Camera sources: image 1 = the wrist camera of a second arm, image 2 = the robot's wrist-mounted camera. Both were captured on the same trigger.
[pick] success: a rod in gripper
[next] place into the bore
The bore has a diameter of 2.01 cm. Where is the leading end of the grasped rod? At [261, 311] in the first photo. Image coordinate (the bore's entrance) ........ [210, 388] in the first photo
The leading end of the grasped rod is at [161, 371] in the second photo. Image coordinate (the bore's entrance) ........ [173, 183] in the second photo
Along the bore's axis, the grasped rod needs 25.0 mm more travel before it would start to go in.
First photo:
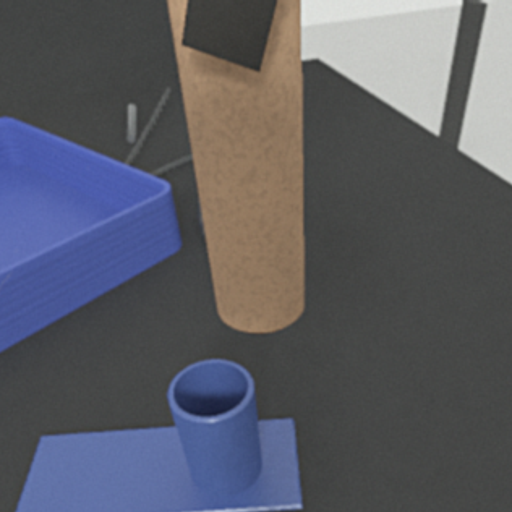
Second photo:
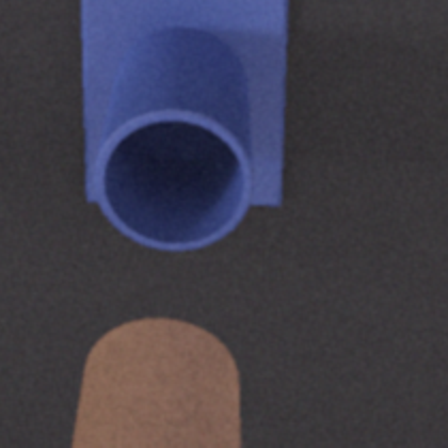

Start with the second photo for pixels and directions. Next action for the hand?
Shift the rod 15.2 mm closer to the camera. Then slide it straight in.

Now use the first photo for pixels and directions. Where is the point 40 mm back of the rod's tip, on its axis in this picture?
[245, 127]

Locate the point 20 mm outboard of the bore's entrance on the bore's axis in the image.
[199, 330]

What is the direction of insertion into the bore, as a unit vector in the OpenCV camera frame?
[0.04, 0.69, 0.72]

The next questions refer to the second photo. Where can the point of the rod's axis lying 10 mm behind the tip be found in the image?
[158, 418]

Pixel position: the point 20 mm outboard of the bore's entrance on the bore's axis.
[168, 254]

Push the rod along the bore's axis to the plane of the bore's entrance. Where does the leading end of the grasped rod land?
[168, 273]

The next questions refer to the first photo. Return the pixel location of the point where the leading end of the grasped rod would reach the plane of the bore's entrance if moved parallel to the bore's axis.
[267, 386]
